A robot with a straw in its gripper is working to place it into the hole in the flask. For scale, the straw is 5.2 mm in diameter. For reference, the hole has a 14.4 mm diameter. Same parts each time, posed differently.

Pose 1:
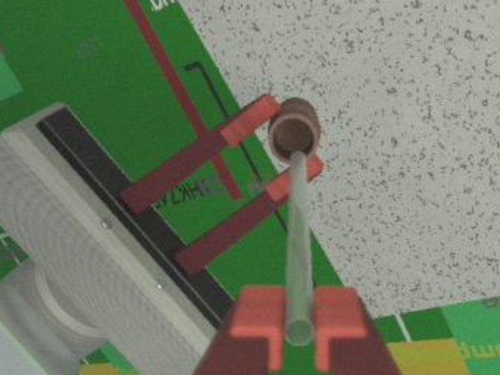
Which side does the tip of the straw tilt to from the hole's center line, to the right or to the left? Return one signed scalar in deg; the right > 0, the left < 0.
0

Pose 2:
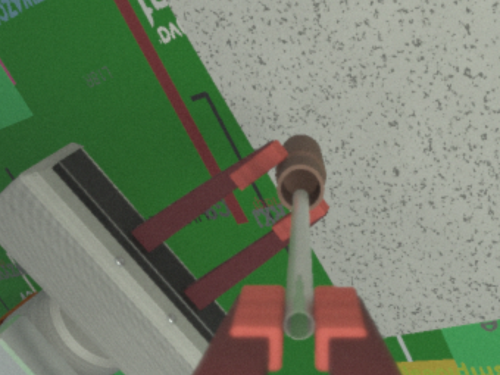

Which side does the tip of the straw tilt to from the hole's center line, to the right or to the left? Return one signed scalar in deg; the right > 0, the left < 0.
0

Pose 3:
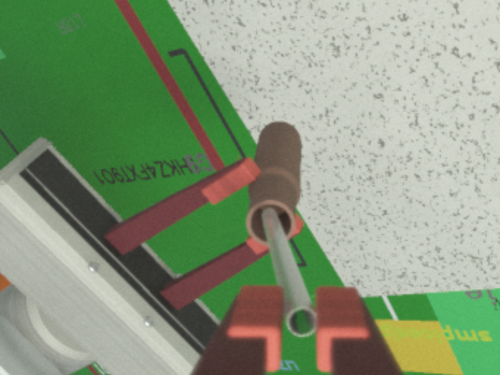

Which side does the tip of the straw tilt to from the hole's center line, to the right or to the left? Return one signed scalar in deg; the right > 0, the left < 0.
-3

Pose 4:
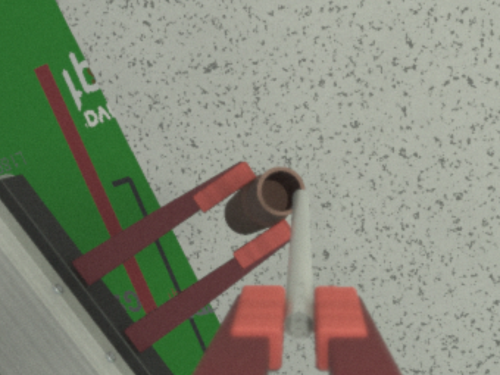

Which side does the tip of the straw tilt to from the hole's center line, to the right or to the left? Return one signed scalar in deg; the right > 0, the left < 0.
10

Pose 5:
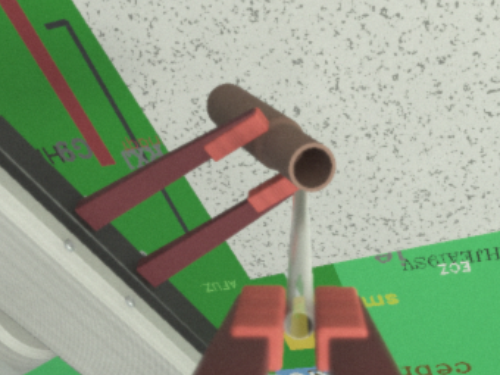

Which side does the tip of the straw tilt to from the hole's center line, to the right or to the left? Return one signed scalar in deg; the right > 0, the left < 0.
19
